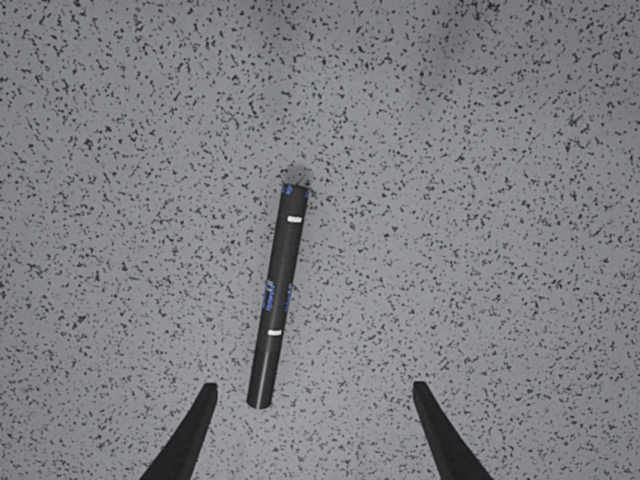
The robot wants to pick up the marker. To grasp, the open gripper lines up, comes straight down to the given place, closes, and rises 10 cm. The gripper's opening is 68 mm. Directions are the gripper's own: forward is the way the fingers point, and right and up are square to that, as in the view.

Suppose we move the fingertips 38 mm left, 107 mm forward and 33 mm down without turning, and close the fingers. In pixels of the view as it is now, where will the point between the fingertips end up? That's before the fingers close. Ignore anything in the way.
(251, 341)

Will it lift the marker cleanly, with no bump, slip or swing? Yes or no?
No
